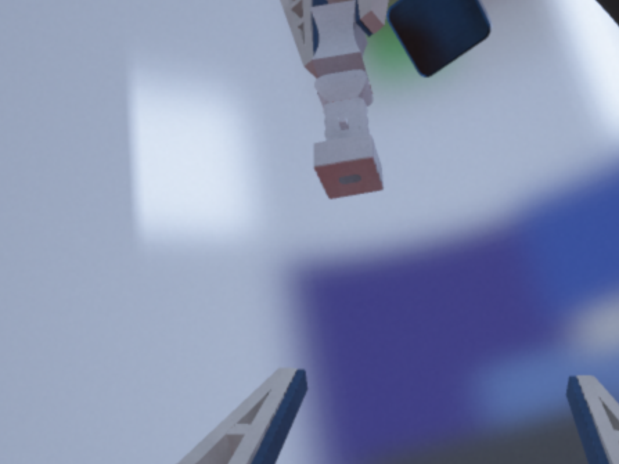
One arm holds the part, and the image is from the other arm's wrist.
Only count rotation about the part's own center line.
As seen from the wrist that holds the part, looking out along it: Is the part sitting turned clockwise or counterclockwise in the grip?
counterclockwise
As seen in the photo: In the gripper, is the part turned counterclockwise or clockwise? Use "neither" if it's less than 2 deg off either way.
clockwise
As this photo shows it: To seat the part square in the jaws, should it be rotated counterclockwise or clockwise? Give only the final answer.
counterclockwise
